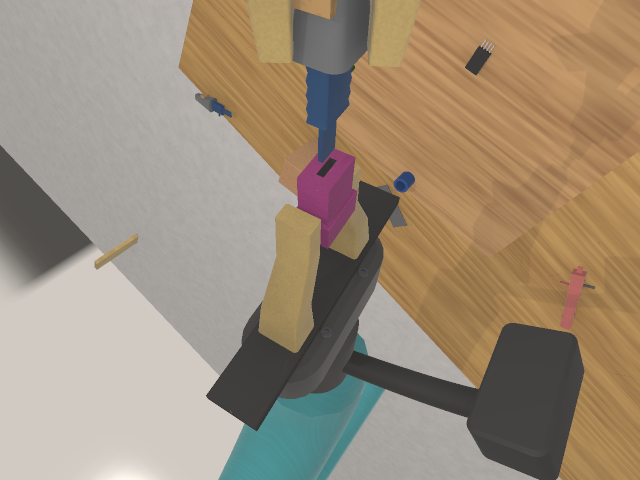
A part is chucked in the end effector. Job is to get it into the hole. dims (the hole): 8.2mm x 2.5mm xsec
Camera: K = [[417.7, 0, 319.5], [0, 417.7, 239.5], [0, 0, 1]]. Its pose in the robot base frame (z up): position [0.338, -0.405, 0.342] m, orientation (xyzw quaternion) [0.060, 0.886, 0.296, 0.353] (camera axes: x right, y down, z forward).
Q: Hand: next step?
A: It's lined up and straight, so push it straight in.
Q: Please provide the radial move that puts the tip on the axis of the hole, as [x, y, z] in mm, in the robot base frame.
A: [0.0, -0.1, -0.5]
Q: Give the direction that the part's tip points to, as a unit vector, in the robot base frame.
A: [0.50, 0.86, -0.14]
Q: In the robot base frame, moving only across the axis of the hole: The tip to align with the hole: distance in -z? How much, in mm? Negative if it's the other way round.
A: 0.5
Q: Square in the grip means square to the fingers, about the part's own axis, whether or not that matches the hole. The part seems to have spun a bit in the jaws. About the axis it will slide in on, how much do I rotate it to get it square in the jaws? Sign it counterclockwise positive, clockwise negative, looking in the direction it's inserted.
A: 28°
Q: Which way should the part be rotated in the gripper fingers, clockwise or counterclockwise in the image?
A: Counterclockwise
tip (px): (326, 154)
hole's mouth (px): (326, 167)
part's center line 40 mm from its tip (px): (332, 14)
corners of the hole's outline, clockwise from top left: (329, 157), (337, 160), (323, 177), (316, 174)
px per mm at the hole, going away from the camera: 2.4
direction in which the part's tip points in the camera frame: [-0.02, 0.57, 0.82]
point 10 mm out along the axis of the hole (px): (327, 141)
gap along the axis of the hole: 5.5 mm
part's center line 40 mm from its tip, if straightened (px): (331, 14)
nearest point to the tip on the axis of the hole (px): (327, 153)
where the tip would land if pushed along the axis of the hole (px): (325, 168)
